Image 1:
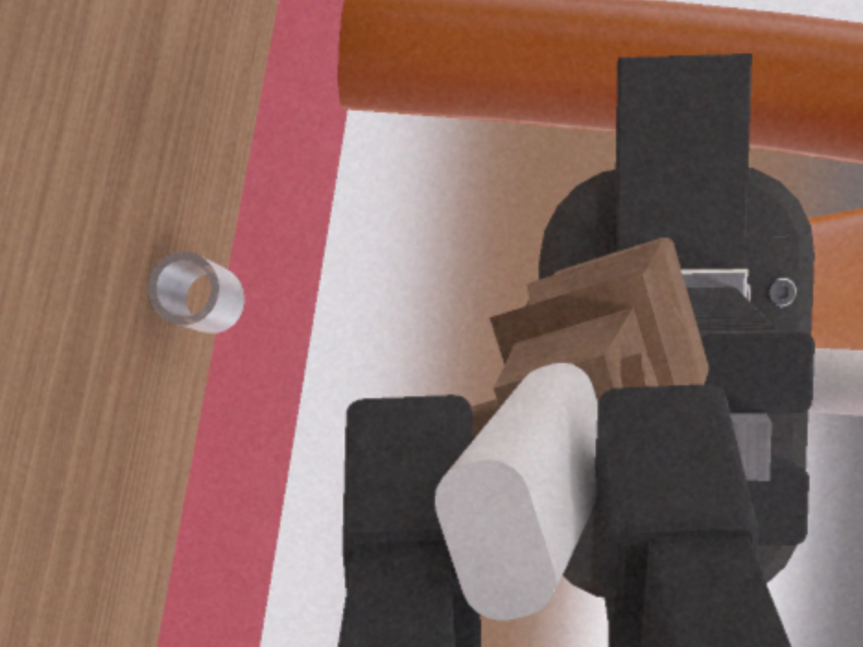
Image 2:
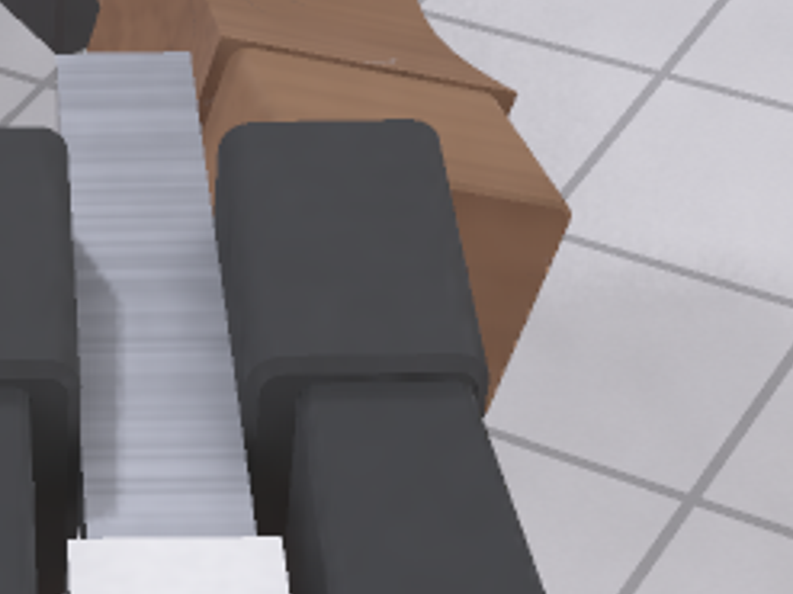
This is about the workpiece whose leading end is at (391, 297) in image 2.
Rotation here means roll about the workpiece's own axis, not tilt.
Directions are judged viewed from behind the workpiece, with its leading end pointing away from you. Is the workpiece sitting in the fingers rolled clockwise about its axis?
no

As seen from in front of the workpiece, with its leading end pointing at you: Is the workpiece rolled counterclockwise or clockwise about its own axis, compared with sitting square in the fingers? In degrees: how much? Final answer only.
clockwise, 17°

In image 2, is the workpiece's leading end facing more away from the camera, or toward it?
toward
